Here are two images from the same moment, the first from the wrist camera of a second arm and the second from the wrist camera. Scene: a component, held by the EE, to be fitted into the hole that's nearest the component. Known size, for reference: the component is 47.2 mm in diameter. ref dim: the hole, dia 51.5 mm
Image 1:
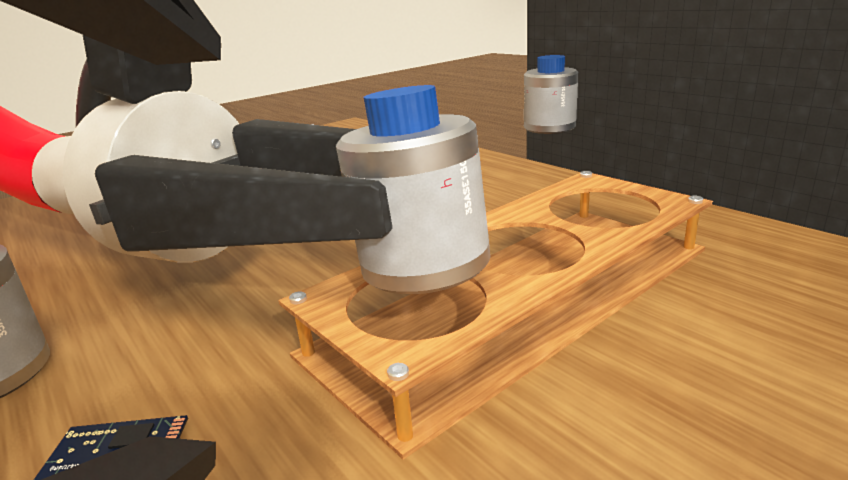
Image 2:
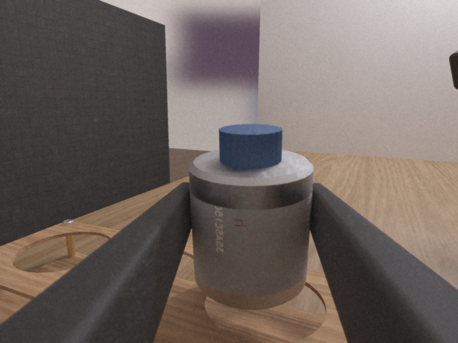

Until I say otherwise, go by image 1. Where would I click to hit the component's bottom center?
[426, 266]
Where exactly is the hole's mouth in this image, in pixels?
[416, 299]
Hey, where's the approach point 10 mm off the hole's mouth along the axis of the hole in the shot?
[413, 275]
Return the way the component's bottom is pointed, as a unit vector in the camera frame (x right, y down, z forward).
[0.14, 0.92, 0.36]
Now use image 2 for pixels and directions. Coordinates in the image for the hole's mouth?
[264, 299]
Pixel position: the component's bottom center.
[249, 274]
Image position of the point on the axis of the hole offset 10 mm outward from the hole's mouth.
[264, 278]
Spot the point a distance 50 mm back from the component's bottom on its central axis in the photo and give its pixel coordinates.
[250, 162]
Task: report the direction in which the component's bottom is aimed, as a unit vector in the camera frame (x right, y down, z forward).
[0.02, 0.95, 0.30]
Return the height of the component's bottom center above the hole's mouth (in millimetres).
11 mm
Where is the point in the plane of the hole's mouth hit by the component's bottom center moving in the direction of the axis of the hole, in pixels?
[249, 296]
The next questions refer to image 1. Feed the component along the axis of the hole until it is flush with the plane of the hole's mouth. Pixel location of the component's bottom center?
[428, 292]
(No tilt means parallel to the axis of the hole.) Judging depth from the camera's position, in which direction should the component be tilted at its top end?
Toward the camera's position
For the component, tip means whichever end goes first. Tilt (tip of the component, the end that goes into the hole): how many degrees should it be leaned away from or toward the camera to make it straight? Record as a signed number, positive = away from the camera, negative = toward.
4°
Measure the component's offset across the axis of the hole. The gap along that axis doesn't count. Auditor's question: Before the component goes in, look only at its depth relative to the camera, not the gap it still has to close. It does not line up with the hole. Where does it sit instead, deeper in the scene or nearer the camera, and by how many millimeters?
Deeper in the scene, 4 mm
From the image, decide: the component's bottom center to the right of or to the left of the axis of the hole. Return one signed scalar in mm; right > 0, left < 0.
5
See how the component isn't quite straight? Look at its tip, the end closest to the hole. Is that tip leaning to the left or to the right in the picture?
Right
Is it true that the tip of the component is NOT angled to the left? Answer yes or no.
yes
